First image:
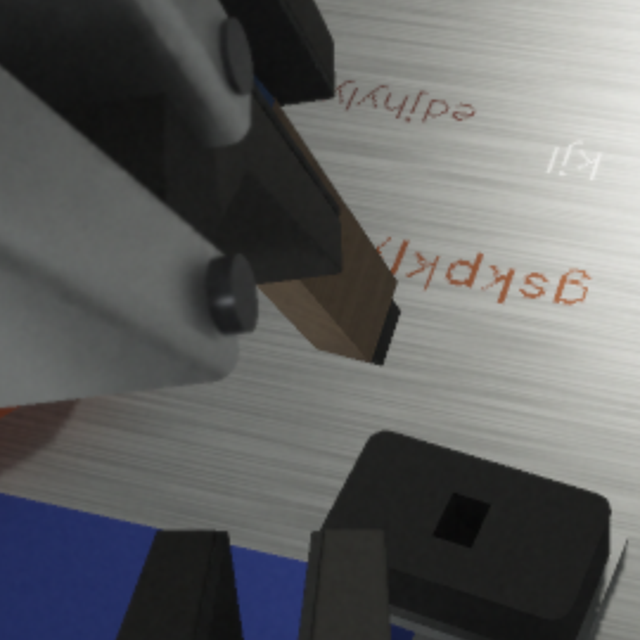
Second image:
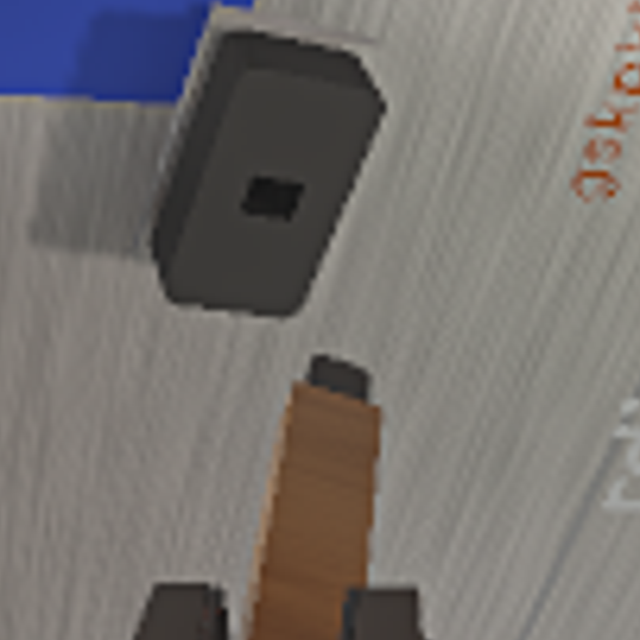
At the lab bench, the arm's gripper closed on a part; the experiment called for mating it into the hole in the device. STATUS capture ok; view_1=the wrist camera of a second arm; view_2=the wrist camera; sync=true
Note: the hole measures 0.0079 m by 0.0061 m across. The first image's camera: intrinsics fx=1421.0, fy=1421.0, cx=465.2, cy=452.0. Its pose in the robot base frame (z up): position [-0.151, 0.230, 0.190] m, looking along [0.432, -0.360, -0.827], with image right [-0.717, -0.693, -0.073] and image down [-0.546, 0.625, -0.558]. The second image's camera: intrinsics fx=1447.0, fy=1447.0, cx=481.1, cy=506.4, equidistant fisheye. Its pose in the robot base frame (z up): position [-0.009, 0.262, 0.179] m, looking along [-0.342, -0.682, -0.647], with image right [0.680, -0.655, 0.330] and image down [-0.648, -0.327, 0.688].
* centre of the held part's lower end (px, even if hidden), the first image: [378, 341]
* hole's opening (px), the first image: [461, 520]
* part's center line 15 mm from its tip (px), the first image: [342, 297]
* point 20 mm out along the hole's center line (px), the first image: [450, 441]
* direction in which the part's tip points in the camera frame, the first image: [0.19, 0.24, 0.95]
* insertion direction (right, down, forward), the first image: [0.07, 0.56, 0.83]
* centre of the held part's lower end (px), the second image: [336, 369]
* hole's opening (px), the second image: [272, 198]
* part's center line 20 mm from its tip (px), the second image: [320, 480]
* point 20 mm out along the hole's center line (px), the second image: [307, 281]
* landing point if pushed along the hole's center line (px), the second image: [251, 162]
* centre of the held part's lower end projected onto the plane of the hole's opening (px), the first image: [417, 537]

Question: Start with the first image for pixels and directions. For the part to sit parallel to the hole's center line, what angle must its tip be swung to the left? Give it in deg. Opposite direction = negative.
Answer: +10

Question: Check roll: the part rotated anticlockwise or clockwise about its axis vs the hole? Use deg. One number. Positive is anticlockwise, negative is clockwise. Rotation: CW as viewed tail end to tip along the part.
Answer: +2

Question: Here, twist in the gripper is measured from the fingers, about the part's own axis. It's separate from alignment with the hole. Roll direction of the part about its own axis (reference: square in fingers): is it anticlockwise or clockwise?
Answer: clockwise

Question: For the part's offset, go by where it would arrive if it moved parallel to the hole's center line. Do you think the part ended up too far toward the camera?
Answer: Yes

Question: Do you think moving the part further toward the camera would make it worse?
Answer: Yes

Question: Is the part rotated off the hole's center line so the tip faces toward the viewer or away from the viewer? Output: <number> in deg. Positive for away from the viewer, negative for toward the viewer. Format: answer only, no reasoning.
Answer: +18

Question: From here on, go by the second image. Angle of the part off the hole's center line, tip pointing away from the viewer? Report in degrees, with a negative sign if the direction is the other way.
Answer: +13

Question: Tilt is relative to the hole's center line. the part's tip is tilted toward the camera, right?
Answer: no

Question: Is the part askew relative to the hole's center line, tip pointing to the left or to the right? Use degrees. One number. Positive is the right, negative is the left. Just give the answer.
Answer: +17

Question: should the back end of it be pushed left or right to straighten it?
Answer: right
